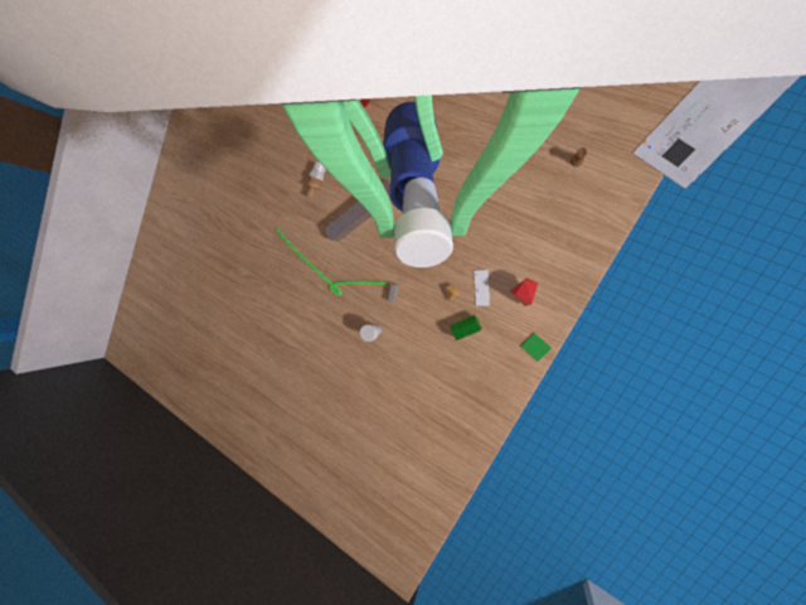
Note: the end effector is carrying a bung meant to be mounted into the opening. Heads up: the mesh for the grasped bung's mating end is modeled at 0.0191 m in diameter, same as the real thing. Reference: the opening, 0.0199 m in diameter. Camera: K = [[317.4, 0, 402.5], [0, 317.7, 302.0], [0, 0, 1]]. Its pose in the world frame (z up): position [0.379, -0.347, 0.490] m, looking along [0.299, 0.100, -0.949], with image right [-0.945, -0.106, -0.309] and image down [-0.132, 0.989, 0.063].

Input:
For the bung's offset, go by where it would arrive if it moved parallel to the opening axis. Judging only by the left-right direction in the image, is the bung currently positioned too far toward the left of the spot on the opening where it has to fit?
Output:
No
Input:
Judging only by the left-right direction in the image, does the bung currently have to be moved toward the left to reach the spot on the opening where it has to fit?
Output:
Yes
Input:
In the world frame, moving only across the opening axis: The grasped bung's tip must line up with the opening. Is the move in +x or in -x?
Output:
+x
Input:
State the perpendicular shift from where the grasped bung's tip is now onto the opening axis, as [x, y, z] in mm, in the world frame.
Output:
[4.2, 3.5, -1.7]
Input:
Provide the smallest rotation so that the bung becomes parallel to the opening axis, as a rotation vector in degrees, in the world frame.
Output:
[11, 2, 3]
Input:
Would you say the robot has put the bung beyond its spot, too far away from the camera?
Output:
No
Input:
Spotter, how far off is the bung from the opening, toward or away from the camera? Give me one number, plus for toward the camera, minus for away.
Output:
+4.0 mm
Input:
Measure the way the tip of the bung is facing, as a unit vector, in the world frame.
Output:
[0.28, -0.81, -0.51]
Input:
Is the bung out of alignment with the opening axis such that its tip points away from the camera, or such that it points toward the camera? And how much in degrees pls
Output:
Toward, 11°
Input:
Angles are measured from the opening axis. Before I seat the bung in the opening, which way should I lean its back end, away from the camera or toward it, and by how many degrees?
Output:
Toward the camera, by 11 degrees.
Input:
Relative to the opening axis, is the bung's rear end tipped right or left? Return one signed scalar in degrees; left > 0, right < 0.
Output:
0
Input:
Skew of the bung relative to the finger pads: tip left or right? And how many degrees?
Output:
Left, 1°
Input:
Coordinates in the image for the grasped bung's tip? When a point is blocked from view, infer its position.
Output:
(419, 190)
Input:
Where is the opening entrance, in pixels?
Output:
(412, 194)
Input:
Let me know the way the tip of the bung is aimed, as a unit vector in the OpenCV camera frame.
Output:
[-0.02, -0.87, 0.49]
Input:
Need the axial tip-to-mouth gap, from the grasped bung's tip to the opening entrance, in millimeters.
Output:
4.0 mm
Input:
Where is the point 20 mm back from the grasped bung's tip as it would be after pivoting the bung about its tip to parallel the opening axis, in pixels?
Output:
(421, 213)
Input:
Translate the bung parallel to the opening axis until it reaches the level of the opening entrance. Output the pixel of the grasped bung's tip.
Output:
(419, 186)
